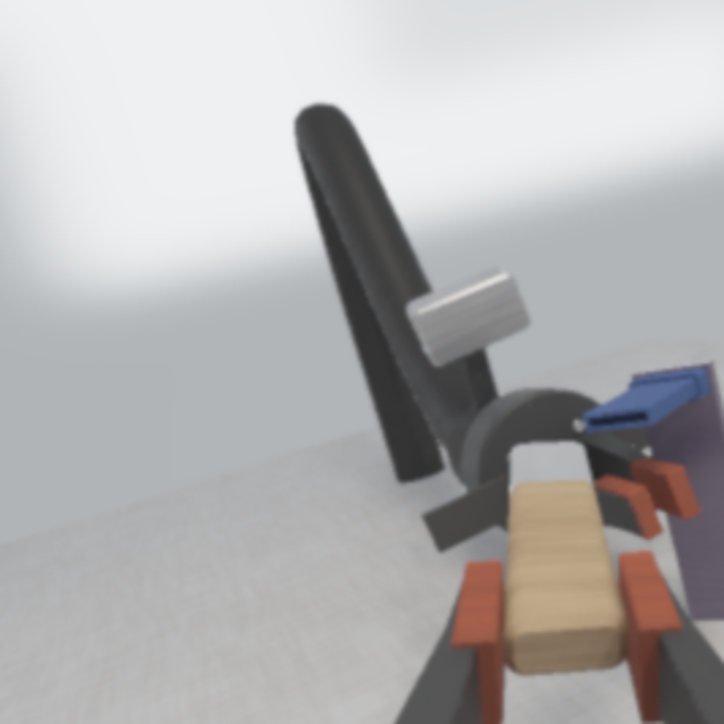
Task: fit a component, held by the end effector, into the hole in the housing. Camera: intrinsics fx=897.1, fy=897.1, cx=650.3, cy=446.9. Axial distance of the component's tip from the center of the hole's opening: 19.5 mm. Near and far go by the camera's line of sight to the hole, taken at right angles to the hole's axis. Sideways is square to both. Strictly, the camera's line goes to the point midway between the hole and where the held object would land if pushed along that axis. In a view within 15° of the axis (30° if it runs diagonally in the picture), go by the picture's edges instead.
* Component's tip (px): [547, 444]
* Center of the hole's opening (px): [616, 420]
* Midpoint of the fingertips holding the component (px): [562, 597]
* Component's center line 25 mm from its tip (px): [549, 464]
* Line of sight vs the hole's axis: 34°
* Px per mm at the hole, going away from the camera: 2.4
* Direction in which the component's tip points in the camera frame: [-0.13, -0.24, 0.96]
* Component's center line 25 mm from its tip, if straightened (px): [503, 470]
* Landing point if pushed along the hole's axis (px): [577, 427]
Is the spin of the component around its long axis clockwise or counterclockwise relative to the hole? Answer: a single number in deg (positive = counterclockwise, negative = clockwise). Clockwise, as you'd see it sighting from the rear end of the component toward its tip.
-13
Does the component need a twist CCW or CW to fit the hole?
It needs a 13° twist CCW.
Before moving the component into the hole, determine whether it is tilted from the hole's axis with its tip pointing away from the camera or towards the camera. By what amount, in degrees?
33° away
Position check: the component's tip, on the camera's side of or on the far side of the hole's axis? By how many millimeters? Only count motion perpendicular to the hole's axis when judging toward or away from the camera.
16.1 mm to the far side
